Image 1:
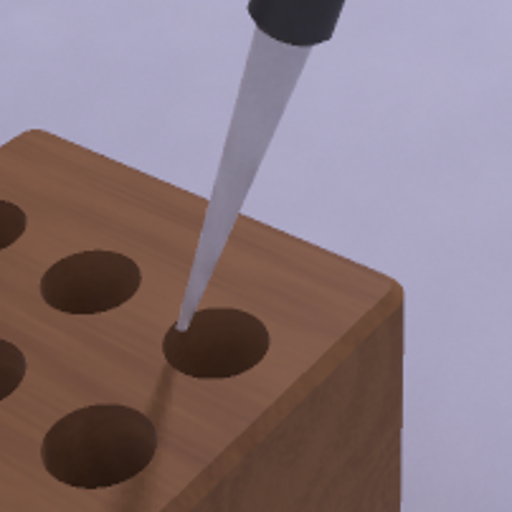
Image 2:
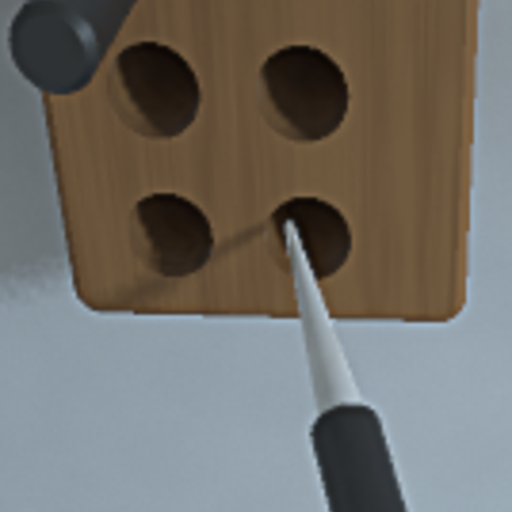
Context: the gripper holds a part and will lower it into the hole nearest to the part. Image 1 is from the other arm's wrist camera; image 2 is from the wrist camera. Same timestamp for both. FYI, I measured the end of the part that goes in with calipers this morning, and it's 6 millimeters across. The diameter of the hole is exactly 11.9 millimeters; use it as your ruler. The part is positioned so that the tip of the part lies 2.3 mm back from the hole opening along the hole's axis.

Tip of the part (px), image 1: (181, 327)
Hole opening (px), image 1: (216, 342)
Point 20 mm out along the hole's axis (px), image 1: (202, 195)
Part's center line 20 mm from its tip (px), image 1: (234, 177)
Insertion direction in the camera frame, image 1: [0.03, 0.80, 0.60]
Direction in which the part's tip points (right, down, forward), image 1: [-0.31, 0.80, 0.51]
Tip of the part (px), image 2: (288, 226)
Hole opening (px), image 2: (307, 239)
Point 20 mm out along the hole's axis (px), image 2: (292, 309)
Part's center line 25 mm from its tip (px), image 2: (324, 354)
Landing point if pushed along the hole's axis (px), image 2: (290, 218)
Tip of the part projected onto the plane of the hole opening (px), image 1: (183, 343)
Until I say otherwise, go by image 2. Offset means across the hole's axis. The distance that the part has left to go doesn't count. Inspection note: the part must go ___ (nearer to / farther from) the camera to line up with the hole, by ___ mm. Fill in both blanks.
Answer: Farther from, 2.2 mm
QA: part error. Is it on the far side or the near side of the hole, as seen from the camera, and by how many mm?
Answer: Near side, 2.2 mm
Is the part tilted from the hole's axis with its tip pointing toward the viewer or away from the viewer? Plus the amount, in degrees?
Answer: 9° toward
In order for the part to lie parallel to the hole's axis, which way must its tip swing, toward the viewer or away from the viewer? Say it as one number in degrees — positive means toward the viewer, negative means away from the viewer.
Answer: -9
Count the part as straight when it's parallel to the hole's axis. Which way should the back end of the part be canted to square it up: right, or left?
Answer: It should be canted left.
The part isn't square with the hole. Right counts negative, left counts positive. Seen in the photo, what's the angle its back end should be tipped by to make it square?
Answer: 18°
